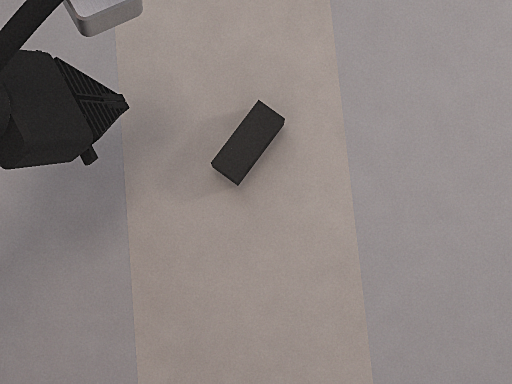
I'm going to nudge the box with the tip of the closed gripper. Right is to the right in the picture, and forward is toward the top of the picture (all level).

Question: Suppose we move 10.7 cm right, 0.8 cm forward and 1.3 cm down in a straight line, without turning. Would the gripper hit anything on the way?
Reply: No
